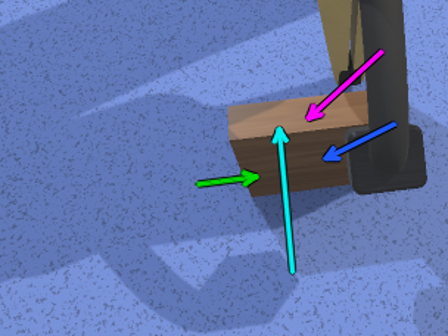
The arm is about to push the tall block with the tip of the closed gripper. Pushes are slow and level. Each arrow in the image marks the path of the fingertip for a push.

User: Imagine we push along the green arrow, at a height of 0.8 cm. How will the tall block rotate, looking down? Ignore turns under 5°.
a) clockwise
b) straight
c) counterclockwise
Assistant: b
